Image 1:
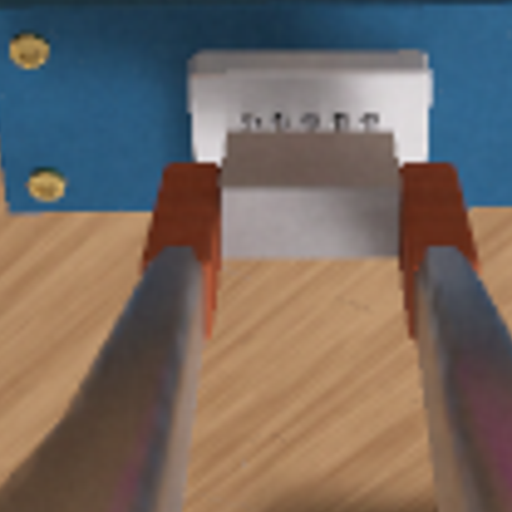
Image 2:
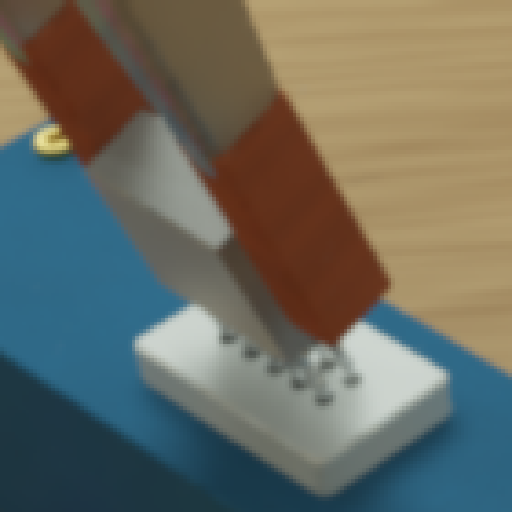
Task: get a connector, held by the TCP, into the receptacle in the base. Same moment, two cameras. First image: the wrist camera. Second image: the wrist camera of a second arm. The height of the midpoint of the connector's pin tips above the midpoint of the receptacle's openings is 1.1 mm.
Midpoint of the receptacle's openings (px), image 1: (310, 132)
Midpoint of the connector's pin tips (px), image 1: (310, 138)
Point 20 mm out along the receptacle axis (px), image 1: (312, 249)
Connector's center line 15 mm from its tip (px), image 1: (310, 184)
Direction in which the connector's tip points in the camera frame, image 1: [0.00, -0.27, 0.96]
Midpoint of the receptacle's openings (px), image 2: (289, 358)
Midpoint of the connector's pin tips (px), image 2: (287, 349)
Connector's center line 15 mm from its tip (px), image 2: (227, 254)
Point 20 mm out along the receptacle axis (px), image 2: (259, 184)
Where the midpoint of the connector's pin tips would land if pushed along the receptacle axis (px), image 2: (289, 358)
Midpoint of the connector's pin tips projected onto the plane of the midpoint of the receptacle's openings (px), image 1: (310, 132)
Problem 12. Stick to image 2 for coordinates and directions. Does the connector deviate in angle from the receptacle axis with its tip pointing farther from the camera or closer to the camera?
Farther
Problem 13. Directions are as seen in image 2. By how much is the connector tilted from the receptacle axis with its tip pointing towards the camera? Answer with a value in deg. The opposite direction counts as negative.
-12.2
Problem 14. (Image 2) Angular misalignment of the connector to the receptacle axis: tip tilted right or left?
Right
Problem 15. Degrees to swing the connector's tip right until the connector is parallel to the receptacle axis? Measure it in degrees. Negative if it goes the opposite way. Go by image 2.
-15.5
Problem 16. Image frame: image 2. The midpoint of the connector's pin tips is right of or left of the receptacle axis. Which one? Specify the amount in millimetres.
0.0 mm
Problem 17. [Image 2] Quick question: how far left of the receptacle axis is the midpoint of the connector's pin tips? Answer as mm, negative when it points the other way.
0.0
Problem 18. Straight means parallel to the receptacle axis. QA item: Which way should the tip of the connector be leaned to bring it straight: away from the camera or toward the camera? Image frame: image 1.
The tip should be leaned 19.6° toward the camera.
